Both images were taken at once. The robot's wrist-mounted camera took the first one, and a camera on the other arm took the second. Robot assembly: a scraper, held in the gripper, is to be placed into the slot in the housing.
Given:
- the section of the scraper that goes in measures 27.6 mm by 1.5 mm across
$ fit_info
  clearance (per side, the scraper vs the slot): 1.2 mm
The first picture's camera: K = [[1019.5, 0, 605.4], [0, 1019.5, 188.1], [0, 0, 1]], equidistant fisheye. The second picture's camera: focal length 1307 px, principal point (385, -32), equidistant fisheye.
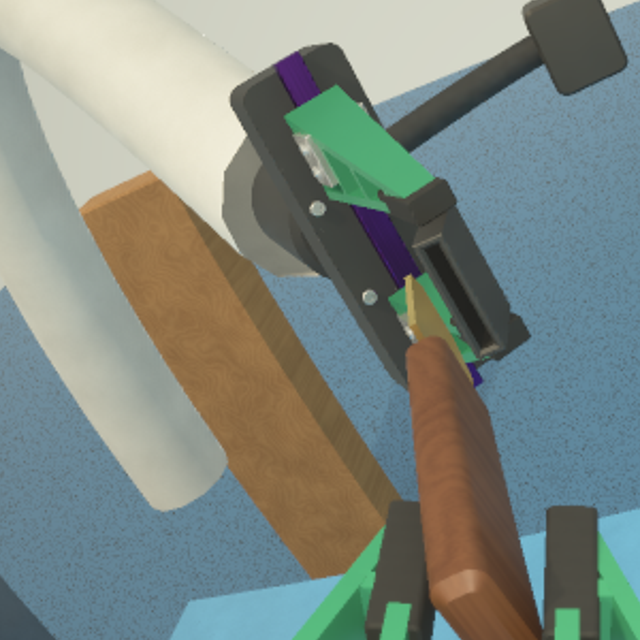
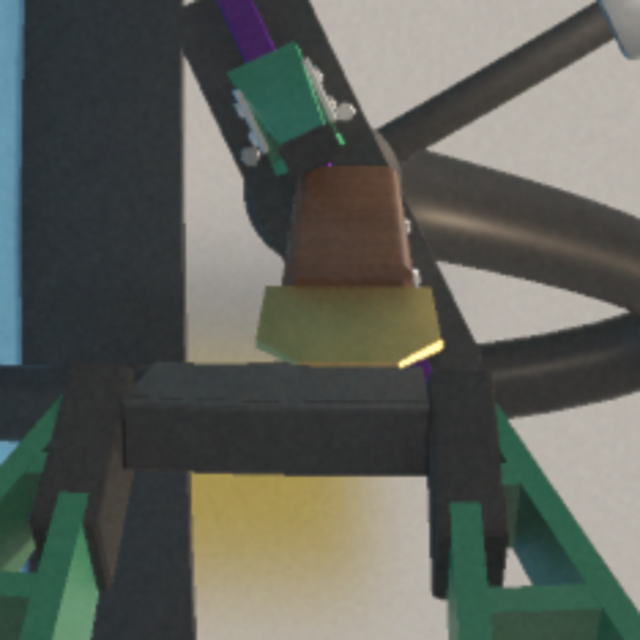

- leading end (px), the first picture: (436, 313)
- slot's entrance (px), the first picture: (459, 299)
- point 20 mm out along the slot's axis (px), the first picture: (451, 340)
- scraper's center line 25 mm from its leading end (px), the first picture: (444, 363)
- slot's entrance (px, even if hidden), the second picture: (288, 394)
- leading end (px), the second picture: (348, 364)
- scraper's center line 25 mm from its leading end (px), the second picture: (348, 306)
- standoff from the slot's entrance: 19.7 mm
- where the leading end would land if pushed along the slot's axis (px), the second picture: (345, 395)
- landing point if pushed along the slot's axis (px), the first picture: (445, 274)
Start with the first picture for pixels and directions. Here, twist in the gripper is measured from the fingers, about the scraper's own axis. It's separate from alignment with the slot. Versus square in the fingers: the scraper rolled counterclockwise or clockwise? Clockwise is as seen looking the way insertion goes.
counterclockwise
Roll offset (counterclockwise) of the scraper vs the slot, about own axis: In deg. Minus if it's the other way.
0
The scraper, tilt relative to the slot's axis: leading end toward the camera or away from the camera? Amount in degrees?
6° away
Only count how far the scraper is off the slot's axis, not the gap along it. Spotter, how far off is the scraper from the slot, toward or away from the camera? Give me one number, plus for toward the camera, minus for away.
+5.7 mm
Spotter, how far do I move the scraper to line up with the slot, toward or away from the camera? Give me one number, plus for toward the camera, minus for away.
-5.7 mm
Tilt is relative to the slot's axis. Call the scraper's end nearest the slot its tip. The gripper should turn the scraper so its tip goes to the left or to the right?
So the tip goes to the right.
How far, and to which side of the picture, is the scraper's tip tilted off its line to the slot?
9° to the left
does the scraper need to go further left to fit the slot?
no
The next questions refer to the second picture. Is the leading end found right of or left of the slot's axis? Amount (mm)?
7.3 mm right
